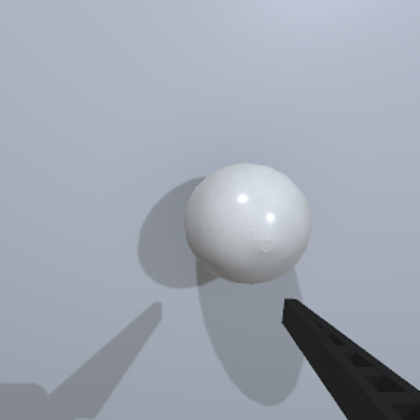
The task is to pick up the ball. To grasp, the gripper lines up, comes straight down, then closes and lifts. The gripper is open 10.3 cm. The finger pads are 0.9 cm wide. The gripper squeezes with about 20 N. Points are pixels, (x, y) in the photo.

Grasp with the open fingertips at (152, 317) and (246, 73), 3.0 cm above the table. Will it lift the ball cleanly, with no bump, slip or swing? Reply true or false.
false
